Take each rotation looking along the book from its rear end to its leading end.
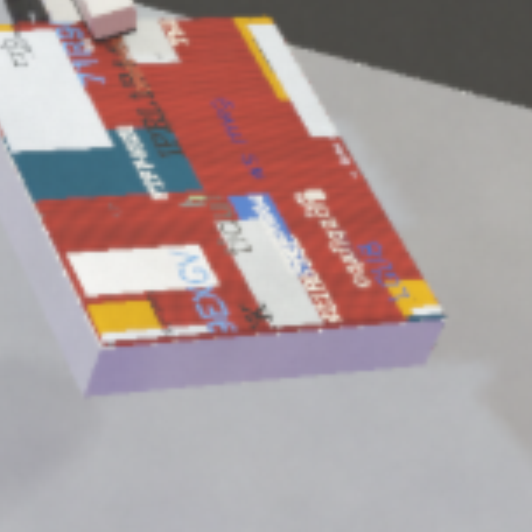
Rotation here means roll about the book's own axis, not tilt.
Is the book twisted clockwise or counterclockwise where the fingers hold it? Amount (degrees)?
20 degrees counterclockwise
